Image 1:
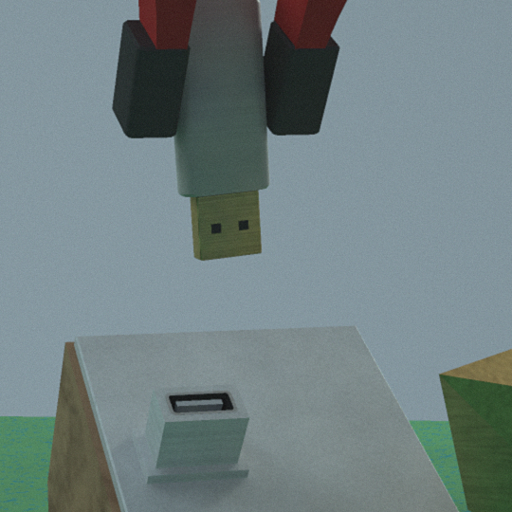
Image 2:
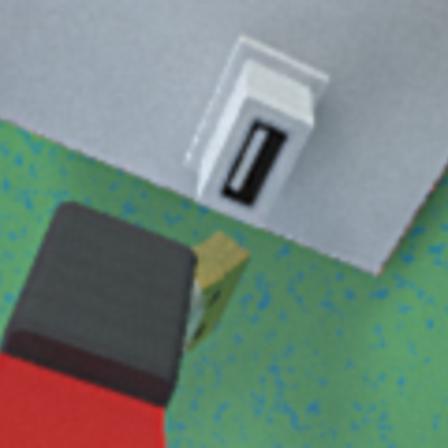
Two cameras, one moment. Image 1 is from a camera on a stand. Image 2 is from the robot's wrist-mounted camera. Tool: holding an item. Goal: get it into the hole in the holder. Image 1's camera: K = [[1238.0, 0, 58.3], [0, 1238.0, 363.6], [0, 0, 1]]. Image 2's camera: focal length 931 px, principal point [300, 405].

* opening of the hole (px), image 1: [201, 402]
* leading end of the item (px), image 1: [227, 255]
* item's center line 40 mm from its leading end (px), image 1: [214, 35]
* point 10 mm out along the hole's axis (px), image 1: [209, 365]
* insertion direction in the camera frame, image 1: [-0.09, 0.76, 0.65]
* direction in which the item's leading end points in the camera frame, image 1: [0.09, 0.97, 0.23]
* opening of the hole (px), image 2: [253, 165]
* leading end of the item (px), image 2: [217, 282]
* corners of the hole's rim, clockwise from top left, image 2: [255, 118], [289, 134], [251, 208], [218, 194]
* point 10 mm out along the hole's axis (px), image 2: [252, 199]
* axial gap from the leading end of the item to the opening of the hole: 33.4 mm
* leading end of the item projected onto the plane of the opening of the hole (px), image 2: [226, 149]
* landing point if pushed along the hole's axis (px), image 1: [198, 388]
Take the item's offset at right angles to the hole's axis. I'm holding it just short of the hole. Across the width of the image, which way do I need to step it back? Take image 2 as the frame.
To the right.
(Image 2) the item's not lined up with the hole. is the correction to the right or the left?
to the right
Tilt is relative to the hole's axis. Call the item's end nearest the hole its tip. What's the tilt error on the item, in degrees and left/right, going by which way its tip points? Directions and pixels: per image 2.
28.5° right
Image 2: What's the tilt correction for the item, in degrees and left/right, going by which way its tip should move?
28.5° left
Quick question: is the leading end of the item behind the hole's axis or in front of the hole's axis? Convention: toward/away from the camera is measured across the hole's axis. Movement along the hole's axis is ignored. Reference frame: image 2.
in front
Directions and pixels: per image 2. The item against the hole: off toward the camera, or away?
toward the camera
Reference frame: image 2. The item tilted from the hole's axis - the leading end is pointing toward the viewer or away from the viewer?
away
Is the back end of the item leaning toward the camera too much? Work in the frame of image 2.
Yes
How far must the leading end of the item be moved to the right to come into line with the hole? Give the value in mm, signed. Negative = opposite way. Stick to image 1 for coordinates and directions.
+1.2
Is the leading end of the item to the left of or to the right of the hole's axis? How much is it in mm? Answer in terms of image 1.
left, 1.2 mm
